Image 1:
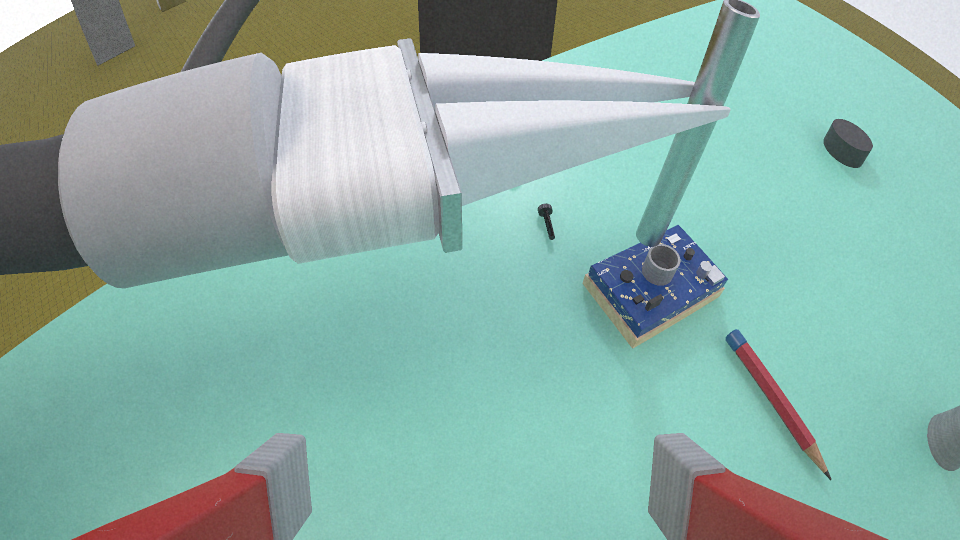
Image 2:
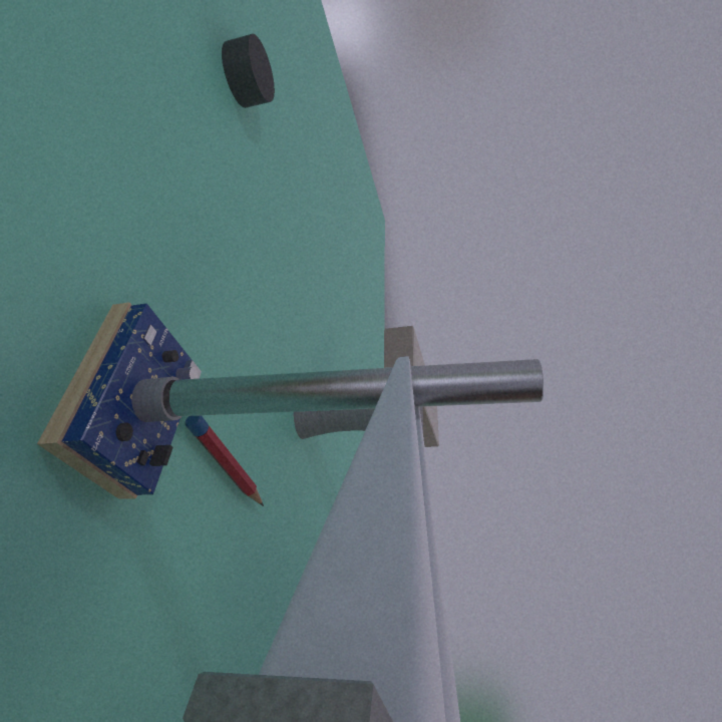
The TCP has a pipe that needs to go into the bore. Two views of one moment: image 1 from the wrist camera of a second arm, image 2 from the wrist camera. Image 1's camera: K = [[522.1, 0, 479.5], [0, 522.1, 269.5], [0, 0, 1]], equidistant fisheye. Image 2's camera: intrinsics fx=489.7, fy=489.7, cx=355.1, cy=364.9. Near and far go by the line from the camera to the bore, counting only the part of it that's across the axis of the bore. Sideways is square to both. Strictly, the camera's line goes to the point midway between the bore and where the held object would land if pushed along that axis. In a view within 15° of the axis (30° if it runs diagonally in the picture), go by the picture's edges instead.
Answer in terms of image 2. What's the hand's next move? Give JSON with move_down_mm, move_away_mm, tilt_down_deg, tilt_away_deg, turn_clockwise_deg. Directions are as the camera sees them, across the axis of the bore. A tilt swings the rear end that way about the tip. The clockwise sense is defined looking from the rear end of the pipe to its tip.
{"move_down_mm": 0.0, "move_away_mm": 12.9, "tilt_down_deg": -2, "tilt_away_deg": -2, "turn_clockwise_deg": 0}
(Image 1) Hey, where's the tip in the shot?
(648, 235)
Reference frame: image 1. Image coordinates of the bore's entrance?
(664, 257)
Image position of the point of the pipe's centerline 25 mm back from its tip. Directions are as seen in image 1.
(662, 205)
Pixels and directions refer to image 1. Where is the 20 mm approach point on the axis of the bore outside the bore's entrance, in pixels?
(675, 233)
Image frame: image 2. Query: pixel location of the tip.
(180, 397)
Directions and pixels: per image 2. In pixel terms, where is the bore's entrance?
(174, 398)
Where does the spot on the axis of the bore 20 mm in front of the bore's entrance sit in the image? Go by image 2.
(215, 395)
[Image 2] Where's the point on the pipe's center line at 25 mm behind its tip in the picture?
(236, 395)
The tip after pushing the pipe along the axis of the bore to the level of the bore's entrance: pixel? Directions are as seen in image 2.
(155, 399)
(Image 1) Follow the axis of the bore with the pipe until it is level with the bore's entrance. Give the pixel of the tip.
(643, 249)
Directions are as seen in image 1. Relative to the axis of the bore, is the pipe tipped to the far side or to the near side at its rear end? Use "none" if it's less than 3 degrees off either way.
none
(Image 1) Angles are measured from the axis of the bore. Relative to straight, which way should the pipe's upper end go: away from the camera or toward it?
Its upper end should go away from the camera.
